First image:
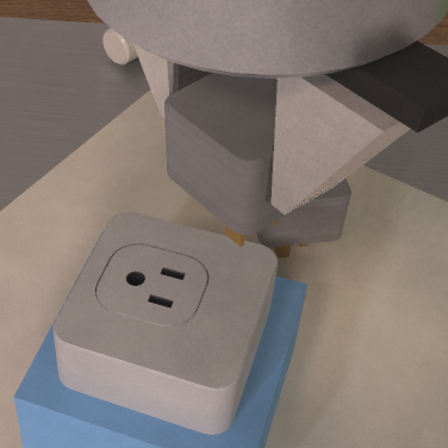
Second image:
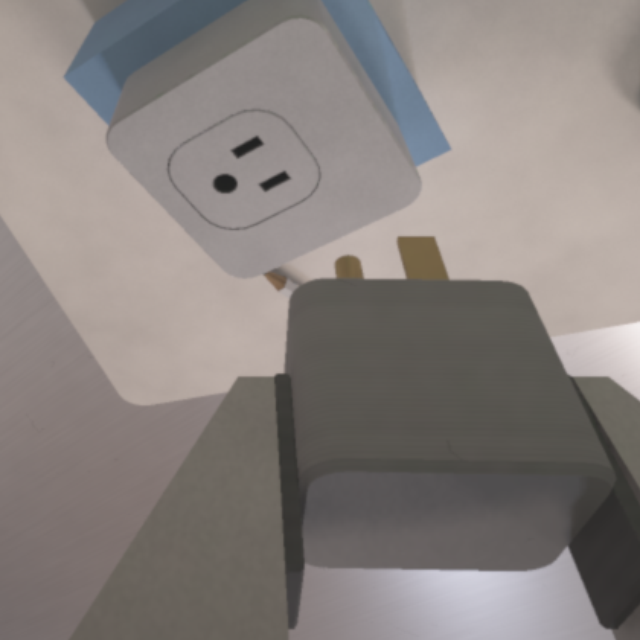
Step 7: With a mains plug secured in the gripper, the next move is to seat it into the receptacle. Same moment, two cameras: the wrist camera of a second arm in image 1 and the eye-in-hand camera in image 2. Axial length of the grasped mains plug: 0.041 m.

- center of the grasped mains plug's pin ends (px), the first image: (239, 219)
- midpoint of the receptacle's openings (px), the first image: (152, 283)
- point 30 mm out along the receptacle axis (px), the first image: (152, 220)
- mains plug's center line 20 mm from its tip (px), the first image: (241, 168)
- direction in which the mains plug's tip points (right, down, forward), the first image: [0.13, 0.69, 0.71]
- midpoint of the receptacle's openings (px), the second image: (244, 173)
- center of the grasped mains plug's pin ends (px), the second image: (380, 262)
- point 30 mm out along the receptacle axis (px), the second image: (244, 260)
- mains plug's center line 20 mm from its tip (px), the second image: (403, 365)
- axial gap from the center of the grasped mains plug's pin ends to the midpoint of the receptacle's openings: 43 mm
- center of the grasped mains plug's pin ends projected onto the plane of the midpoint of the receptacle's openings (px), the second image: (344, 132)
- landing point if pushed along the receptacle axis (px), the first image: (229, 312)

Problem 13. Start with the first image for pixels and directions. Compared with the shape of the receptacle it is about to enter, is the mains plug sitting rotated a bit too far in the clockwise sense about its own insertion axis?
Yes

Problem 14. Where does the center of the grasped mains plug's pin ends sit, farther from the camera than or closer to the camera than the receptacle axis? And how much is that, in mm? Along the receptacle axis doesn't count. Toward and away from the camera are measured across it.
10 mm closer

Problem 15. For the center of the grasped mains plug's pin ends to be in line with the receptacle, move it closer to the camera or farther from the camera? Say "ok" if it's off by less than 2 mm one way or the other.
farther

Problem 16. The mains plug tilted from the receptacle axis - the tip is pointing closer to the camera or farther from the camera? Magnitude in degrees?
1.2° farther

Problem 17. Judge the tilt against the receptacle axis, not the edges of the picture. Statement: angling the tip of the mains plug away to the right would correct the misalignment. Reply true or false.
false

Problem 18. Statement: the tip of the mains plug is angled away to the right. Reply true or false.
true

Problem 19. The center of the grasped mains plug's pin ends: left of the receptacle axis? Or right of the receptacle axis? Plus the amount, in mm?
25 mm right

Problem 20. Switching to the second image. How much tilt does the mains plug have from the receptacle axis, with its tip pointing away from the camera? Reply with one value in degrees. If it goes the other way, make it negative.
-2.7

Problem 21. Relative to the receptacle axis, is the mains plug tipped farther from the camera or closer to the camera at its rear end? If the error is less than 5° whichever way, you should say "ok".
ok

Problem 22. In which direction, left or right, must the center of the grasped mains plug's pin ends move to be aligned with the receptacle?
left

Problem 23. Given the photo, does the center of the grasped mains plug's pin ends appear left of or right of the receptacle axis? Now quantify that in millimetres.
26 mm right

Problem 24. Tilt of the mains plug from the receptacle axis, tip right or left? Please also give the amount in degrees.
1.4° right
